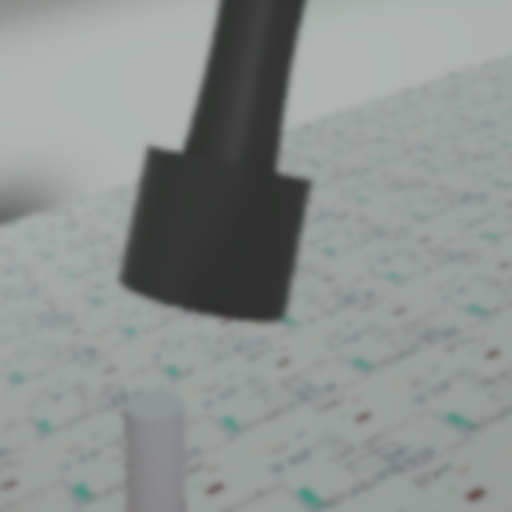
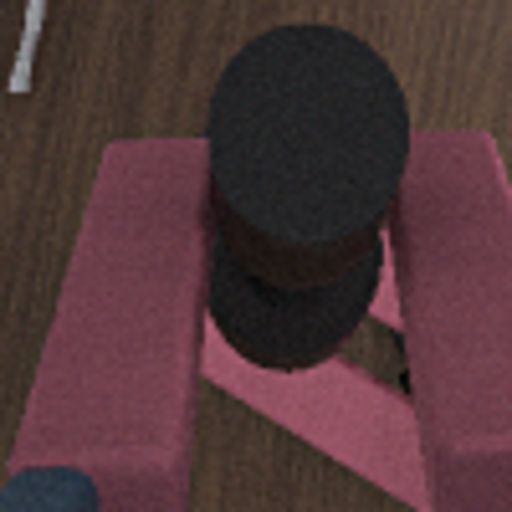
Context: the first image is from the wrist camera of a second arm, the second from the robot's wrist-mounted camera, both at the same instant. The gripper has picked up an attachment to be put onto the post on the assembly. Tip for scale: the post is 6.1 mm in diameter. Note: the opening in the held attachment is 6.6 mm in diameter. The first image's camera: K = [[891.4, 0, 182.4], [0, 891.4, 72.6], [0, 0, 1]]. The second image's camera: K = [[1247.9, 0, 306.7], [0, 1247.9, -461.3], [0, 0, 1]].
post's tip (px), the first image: (154, 404)
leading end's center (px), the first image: (200, 299)
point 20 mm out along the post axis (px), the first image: (152, 212)
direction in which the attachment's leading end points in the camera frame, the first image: [-0.21, 0.97, -0.08]
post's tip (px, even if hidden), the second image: (270, 307)
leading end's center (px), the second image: (287, 271)
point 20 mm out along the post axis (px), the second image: (290, 351)
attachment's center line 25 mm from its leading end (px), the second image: (294, 225)
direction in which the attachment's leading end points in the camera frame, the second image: [-0.04, 0.62, 0.78]
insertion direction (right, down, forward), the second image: [-0.12, 0.36, 0.92]
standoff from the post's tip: 10 mm
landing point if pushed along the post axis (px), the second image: (277, 255)
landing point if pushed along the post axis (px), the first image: (201, 395)
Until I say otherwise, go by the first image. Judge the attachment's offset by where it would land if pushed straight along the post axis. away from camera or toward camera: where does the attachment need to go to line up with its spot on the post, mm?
toward camera, 2 mm
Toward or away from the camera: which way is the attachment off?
Away from the camera
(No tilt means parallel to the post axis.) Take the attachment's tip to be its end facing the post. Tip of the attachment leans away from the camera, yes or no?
No
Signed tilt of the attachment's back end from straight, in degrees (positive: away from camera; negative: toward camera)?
+13°
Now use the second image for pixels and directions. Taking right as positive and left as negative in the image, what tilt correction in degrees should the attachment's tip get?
-5°
